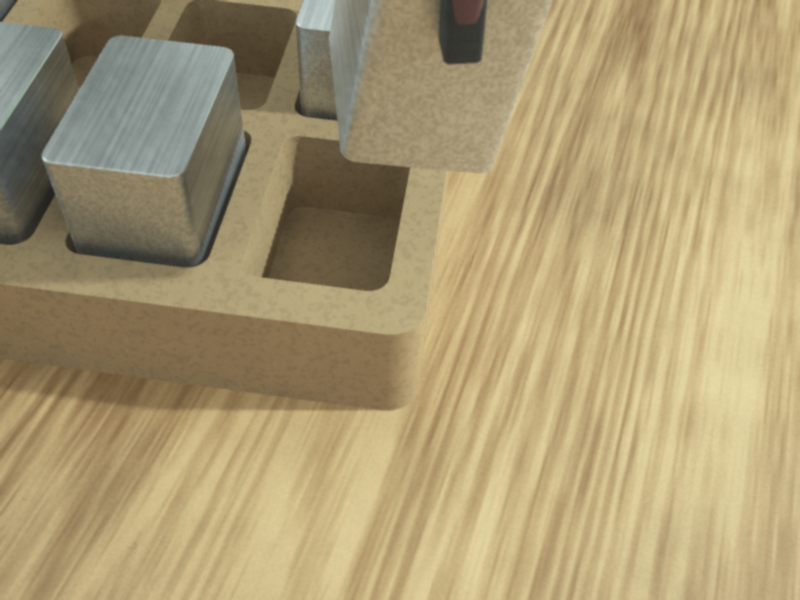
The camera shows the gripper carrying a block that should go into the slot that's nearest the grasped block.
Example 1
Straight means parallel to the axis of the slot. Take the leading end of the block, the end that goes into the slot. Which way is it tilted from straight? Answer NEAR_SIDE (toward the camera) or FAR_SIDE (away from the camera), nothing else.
NEAR_SIDE
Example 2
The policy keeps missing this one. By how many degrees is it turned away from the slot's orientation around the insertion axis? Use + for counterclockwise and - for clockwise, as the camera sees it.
14°
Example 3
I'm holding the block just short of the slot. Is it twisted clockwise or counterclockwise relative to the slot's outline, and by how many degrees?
Counterclockwise, 14 degrees.
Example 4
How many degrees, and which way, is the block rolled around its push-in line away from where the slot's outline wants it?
14° counterclockwise.
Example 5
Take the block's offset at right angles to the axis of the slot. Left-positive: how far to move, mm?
18.4 mm
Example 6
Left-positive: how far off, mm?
-18.4 mm
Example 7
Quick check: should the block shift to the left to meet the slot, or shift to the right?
It should shift to the left.
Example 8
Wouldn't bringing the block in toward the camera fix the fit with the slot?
No
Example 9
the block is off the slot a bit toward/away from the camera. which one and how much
toward, 3.4 mm
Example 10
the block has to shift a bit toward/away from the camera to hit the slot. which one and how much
away, 3.4 mm
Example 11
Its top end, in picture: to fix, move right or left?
left
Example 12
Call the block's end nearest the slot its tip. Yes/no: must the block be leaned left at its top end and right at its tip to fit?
yes
